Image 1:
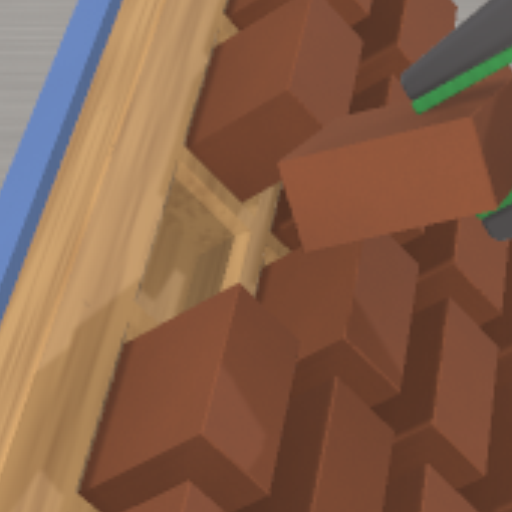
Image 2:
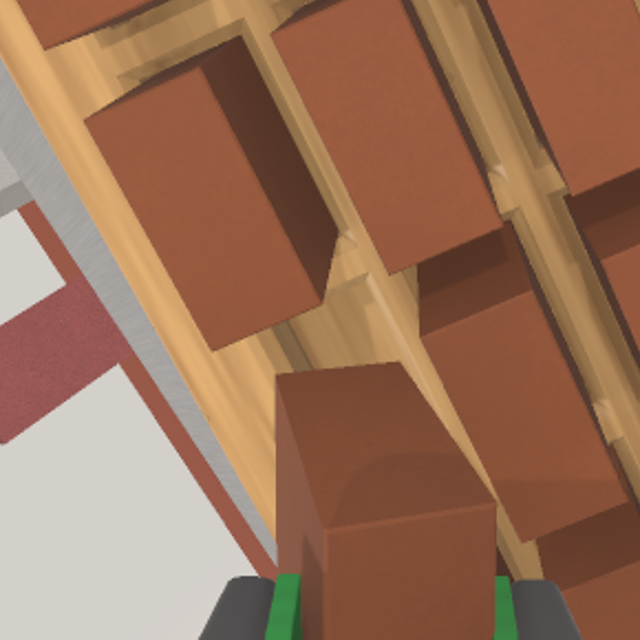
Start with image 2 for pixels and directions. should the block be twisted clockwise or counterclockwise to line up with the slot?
counterclockwise
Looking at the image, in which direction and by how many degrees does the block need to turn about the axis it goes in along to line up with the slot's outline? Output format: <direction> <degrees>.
counterclockwise 25.7
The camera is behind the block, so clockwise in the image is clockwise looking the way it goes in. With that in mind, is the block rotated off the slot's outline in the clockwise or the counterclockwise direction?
It's rotated off in the clockwise direction.
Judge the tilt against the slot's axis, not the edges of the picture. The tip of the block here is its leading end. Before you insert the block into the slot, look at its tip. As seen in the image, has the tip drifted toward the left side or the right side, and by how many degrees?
The left side, 14.6 degrees
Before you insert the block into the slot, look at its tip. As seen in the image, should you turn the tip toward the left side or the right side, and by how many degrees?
The right side, 14.6 degrees
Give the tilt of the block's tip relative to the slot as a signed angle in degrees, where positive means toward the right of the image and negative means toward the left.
-14.6°
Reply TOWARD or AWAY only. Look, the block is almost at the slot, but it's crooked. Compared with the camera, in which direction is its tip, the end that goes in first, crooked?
AWAY
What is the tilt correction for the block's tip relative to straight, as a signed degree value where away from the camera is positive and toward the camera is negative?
-8.2°
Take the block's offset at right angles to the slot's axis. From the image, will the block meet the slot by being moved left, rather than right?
No
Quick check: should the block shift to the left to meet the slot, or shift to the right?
It should shift to the right.
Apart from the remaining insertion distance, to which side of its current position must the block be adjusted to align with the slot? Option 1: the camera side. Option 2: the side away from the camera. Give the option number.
2
